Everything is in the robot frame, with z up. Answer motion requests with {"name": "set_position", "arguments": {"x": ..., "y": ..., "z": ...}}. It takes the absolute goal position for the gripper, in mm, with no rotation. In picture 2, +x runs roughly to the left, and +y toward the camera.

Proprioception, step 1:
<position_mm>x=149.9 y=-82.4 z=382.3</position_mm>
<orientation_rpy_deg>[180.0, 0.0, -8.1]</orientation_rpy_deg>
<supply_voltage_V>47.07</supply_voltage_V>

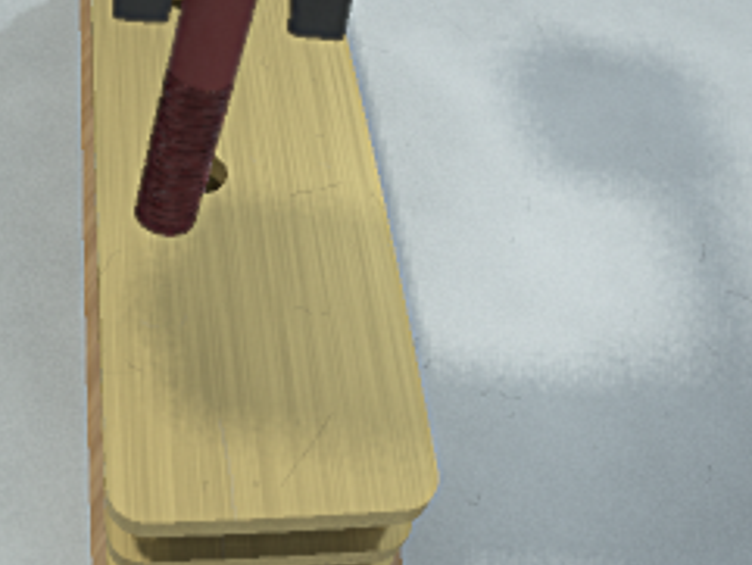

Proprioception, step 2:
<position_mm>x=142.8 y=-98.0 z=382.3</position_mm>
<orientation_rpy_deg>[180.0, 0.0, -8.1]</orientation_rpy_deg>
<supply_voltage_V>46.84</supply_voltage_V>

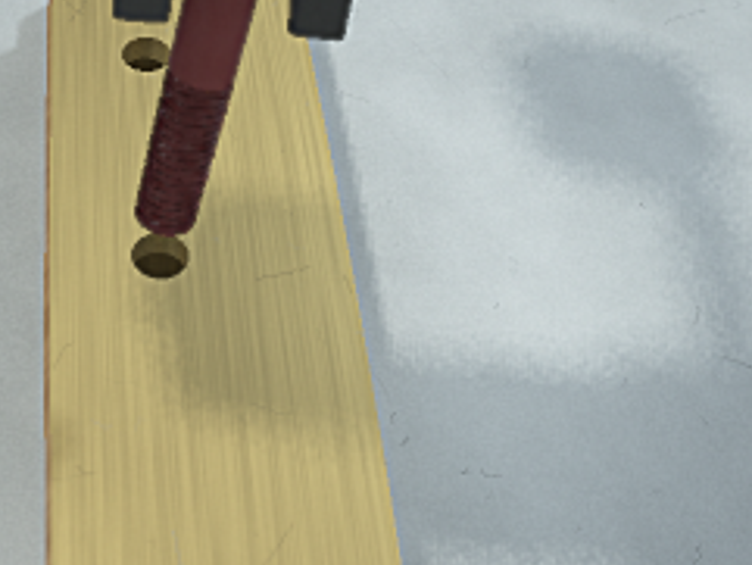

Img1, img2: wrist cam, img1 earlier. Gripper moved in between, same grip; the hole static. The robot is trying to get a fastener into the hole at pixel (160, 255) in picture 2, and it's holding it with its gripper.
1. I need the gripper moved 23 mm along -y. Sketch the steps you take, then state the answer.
Now at x=142.8 y=-98.0 z=382.3
Move by x=0.0 y=-23.0 z=0.0
x: 142.8 + 0.0 = 142.8
y: -98.0 - 23.0 = -121.0
z: 382.3 + 0.0 = 382.3
Answer: {"name": "set_position", "arguments": {"x": 142.8, "y": -121.0, "z": 382.3}}
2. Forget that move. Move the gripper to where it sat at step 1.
{"name": "set_position", "arguments": {"x": 149.9, "y": -82.4, "z": 382.3}}
